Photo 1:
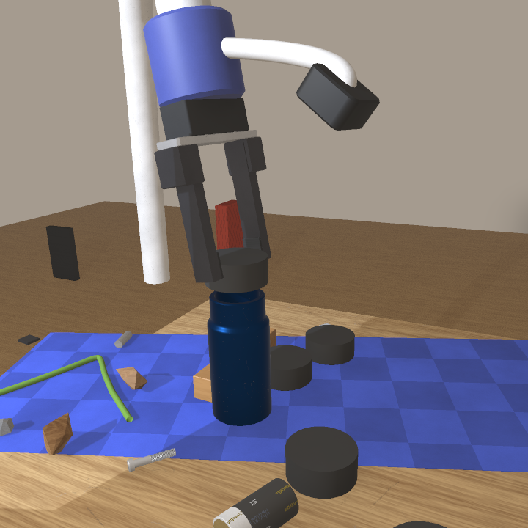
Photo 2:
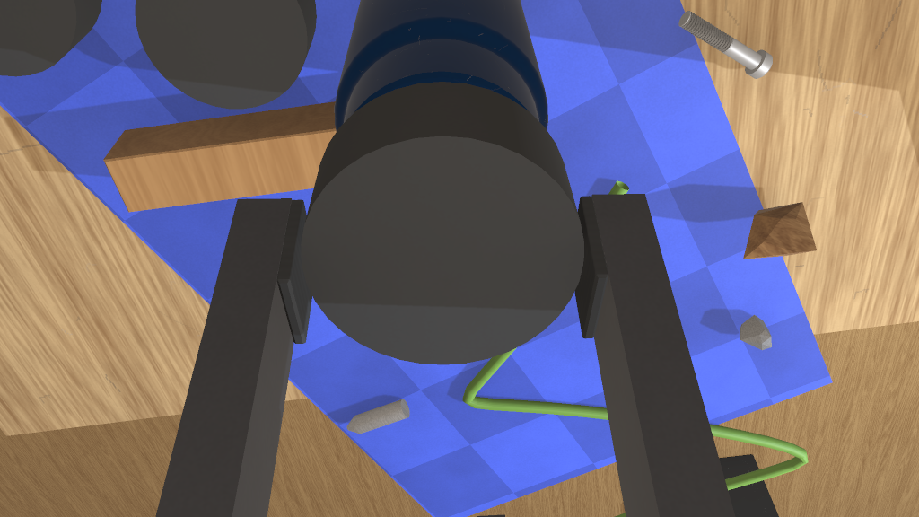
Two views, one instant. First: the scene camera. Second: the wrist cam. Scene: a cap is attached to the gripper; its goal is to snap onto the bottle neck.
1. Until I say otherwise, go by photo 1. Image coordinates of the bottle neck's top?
(237, 294)

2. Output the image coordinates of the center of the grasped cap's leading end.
(236, 282)

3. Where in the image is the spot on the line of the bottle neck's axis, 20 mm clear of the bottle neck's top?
(236, 271)

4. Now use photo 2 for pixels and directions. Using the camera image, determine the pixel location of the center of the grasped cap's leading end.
(442, 199)

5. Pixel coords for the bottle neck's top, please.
(442, 173)

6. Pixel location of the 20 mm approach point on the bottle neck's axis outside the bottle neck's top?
(442, 224)

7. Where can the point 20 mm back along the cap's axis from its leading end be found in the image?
(443, 255)

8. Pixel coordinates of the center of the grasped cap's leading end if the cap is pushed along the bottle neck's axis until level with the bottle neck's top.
(442, 172)

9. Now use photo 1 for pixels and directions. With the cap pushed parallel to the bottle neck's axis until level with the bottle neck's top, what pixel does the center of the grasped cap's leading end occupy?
(237, 294)

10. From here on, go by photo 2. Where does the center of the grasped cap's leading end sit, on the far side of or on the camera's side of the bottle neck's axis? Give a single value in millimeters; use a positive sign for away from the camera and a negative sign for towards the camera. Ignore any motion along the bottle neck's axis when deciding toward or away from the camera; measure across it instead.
0

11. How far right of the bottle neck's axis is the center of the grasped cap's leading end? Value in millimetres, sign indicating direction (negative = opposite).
0

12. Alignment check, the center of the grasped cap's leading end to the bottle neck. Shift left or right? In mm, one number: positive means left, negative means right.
0
